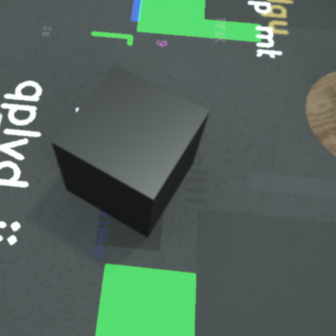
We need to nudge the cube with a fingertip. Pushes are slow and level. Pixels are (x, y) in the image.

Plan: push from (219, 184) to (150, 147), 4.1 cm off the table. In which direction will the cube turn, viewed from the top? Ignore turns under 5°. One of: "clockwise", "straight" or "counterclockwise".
straight

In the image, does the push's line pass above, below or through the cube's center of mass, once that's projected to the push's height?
Through it

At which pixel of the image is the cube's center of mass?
(131, 153)

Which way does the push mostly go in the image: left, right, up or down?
left
